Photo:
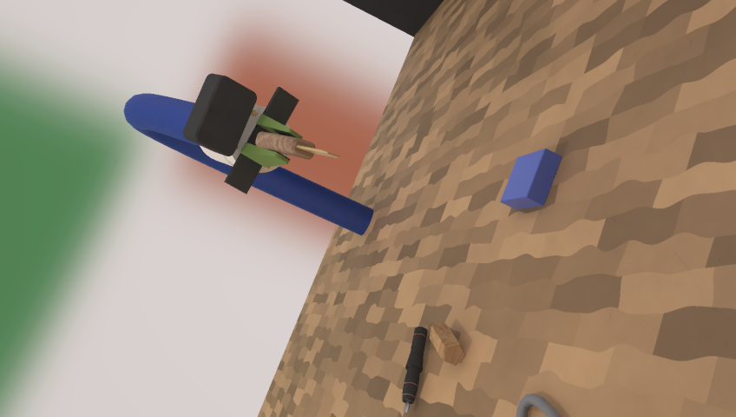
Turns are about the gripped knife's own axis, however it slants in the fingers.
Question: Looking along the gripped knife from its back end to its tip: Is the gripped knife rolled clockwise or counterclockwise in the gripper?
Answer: clockwise
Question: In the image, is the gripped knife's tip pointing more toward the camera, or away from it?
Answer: toward
